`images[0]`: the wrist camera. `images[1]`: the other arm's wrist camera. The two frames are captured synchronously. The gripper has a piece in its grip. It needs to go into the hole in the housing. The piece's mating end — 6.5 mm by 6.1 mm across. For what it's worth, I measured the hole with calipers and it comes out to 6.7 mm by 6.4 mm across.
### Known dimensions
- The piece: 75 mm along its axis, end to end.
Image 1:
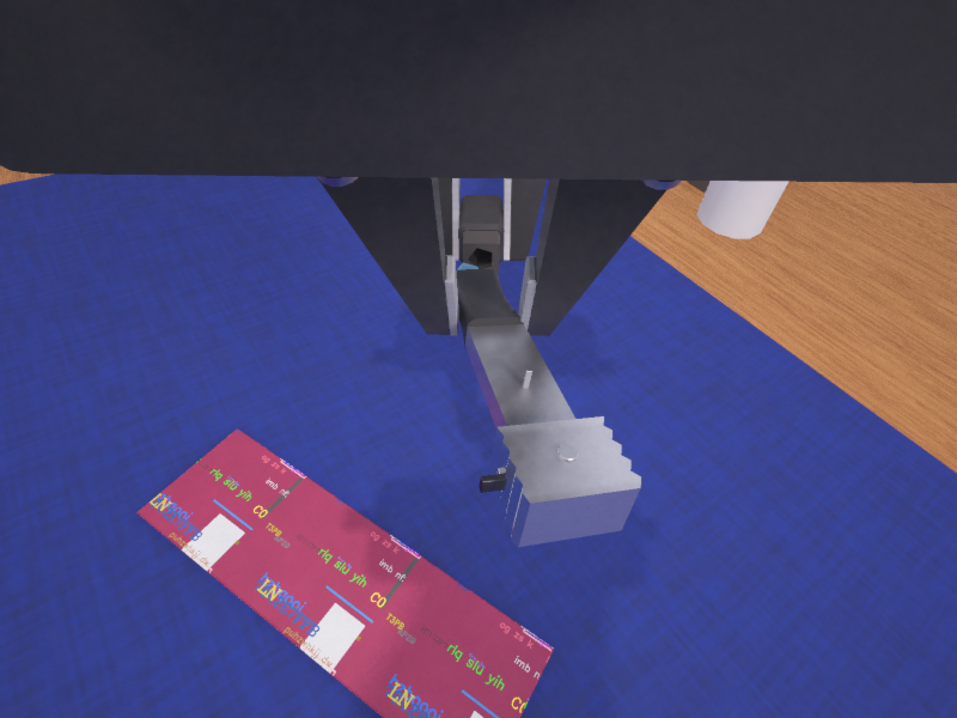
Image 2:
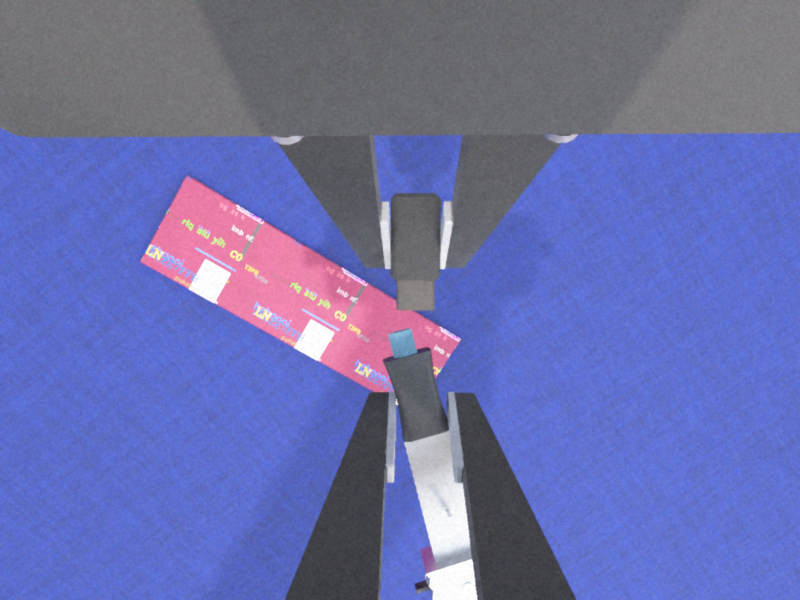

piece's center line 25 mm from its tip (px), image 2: (424, 422)
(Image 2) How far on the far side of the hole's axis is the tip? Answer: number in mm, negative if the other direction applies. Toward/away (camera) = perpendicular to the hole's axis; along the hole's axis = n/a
1
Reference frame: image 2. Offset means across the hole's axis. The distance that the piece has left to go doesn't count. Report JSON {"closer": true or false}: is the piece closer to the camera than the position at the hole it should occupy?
{"closer": false}
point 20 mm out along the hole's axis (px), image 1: (480, 301)
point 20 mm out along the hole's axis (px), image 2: (414, 385)
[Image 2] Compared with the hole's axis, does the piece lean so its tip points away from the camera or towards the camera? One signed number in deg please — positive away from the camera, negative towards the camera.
0
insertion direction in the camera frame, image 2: [0.00, -1.00, -0.03]
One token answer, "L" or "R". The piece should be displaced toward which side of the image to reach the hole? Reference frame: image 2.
R
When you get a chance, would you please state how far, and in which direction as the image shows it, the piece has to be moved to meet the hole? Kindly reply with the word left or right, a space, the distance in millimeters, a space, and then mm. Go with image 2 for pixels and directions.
right 4 mm
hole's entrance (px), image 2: (415, 309)
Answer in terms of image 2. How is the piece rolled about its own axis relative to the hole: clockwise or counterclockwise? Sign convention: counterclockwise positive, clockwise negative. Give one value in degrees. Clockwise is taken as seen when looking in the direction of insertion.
-6
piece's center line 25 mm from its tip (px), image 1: (491, 328)
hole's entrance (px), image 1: (481, 259)
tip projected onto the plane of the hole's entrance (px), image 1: (466, 262)
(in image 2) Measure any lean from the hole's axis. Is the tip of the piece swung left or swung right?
It's swung left.
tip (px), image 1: (465, 273)
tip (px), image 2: (400, 330)
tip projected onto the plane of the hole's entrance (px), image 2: (400, 309)
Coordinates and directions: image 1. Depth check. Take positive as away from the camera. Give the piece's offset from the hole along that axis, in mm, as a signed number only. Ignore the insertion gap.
+1
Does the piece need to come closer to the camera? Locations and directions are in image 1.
Yes.
